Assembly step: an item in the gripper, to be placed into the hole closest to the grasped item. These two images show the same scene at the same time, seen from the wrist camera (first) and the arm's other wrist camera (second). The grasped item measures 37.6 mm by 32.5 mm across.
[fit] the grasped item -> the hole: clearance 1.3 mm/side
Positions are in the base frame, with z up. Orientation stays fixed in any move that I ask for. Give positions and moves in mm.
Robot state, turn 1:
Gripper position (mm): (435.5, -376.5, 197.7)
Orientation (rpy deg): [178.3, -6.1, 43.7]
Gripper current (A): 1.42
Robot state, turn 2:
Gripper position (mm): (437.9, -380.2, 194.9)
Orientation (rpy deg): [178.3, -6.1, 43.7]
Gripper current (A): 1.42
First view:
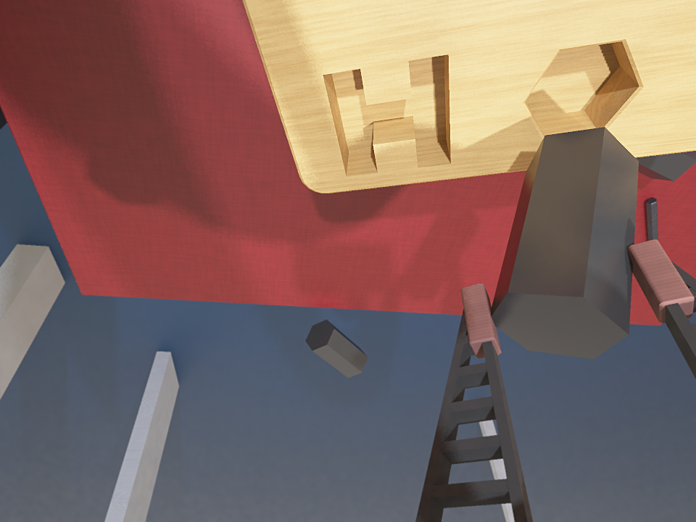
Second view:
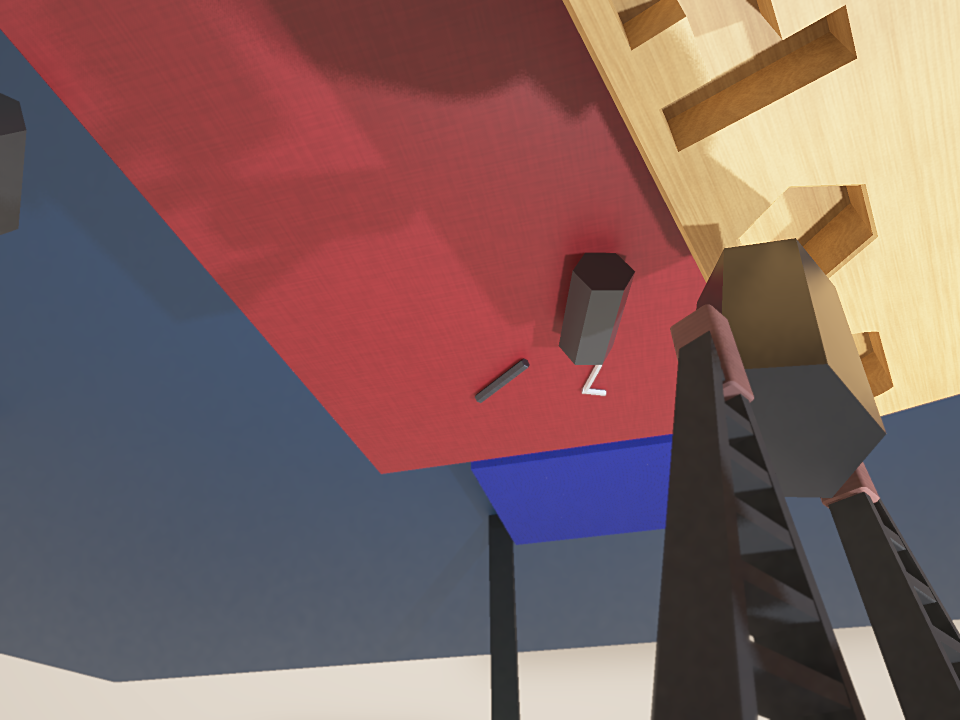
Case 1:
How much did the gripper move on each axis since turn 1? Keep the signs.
(2.4, -3.7, -2.8)
